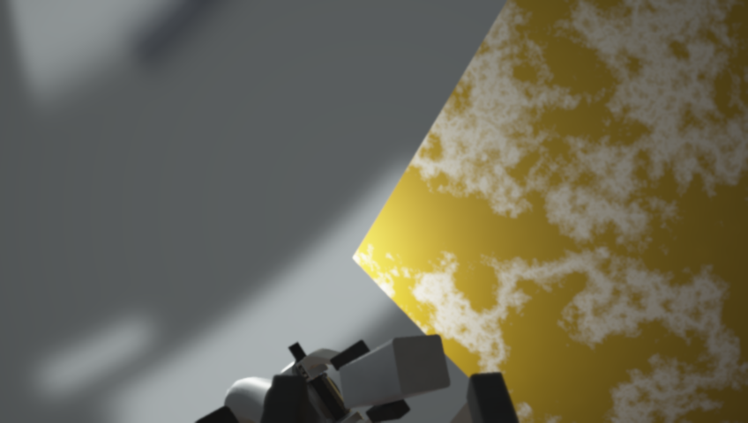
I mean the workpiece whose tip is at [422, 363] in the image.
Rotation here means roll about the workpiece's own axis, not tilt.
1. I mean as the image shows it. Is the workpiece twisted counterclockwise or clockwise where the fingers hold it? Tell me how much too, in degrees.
27° clockwise
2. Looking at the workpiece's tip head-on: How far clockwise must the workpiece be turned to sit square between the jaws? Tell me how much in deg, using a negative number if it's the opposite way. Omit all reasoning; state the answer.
-27
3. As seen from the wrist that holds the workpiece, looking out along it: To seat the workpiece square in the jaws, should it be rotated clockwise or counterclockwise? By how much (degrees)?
27° clockwise
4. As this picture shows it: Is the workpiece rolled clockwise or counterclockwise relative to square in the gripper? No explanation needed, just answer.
clockwise
